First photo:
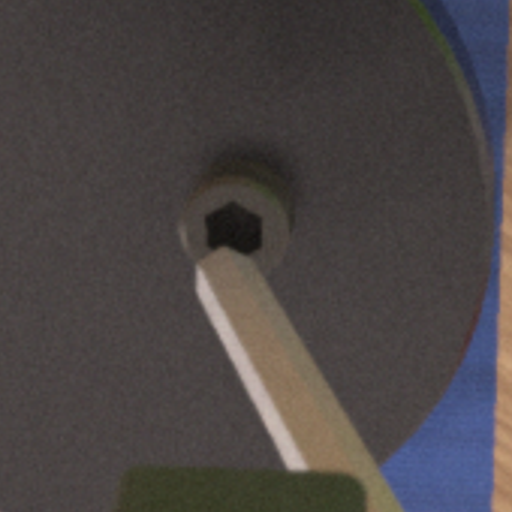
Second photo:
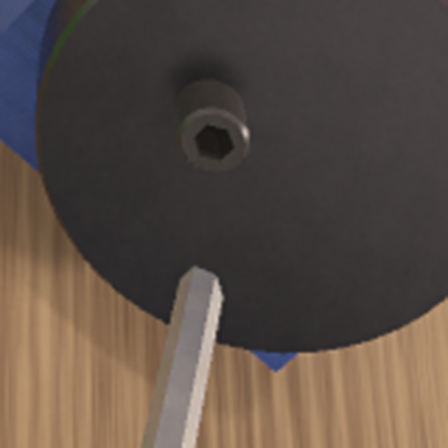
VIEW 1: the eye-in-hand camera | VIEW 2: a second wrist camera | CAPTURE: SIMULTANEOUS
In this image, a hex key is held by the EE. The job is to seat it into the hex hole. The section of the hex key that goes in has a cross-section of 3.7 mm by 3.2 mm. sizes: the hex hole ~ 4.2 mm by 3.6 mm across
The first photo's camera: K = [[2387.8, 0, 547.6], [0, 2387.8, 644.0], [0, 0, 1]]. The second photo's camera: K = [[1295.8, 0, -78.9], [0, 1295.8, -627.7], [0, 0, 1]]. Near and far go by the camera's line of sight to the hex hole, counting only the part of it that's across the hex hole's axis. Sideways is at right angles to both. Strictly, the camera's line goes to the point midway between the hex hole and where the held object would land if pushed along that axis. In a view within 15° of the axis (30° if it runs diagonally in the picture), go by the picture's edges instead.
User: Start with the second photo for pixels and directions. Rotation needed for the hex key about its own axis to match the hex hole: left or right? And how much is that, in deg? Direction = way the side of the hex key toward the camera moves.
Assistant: 0°

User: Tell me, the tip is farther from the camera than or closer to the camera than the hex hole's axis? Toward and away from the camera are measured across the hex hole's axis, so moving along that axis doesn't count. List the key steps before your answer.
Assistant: The second photo: tip at x=201, y=286, hex hole at x=213, y=142
The first photo: tip at x=224, y=275, hex hole at x=233, y=232
Let g be the gap along the axis, d the offset away from the second photo's camera, and s the offset to the right in the second photo
s ≈ -2.6 mm
In the second photo it looks 10.9 mm out along the axis: 0.63 g + 0.78 d + 0.01 s = 10.9
In the first photo it looks 0.3 mm across the axis (right is positive): -0.92 d - 0.4 s = 0.3
Solving: g = 16.3 mm, d = 0.8 mm
=> farther

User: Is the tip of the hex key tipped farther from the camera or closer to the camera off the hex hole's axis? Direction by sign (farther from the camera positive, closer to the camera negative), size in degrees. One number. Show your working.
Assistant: Tip at x=201, y=286
10 mm back along its center line: x=185, y=364
If it were straight, that would be at x=212, y=390
The difference has a component of 21.7 px closer to the camera
At about 10.86 px/mm, that's 21.7 / 10.86 = 2.0 mm
Its tail end leans asin(2.0 / 10) = 12° that way, so its tip points farther from the camera
=> 12

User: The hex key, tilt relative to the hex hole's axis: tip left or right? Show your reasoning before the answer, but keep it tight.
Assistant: Tip at x=201, y=286
10 mm back along its center line: x=185, y=364
If it were straight, that would be at x=212, y=390
The difference has a component of 23.9 px left
At about 12.47 px/mm, that's 23.9 / 12.47 = 1.9 mm
Its tail end leans asin(1.9 / 10) = 11° that way, so its tip points right
=> right

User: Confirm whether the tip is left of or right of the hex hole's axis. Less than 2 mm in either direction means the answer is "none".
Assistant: left

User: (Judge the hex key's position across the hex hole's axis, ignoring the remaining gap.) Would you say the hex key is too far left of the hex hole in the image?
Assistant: Yes
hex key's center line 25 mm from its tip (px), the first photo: x=312, y=432
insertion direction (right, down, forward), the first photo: [-0.01, -0.46, 0.89]
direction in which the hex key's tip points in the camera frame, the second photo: [0.34, 0.03, 0.94]
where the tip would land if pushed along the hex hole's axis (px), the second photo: x=188, y=151
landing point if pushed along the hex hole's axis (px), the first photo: x=251, y=195

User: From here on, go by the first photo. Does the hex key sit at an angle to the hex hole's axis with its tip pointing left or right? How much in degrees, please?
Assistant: left, 15°

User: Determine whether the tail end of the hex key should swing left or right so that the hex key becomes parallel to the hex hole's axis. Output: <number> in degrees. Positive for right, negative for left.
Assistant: -15
